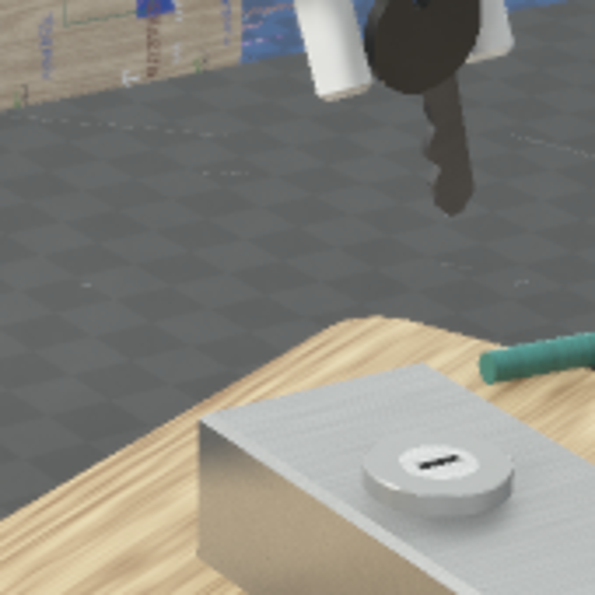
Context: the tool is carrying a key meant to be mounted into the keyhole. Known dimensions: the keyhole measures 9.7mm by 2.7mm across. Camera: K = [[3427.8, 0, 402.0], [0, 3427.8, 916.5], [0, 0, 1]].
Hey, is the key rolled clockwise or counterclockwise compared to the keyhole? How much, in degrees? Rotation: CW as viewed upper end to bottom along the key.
Hard to tell from this view: somewhere between 18 deg clockwise and 15 deg counterclockwise. A closer look or another angle would help.
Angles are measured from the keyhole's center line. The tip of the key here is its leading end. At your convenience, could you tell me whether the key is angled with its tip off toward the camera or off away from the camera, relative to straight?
Away
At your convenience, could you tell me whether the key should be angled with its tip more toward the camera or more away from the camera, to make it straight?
Toward
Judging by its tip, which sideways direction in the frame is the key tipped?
Right
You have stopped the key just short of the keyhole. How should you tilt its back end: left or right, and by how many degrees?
Right, 10°
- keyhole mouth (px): (438, 462)
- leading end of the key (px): (453, 211)
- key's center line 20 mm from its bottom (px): (438, 122)
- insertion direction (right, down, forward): [-0.04, 0.85, 0.53]
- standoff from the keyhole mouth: 51 mm
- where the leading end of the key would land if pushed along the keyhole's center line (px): (440, 465)
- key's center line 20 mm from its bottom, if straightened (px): (459, 105)
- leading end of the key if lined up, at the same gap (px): (452, 208)
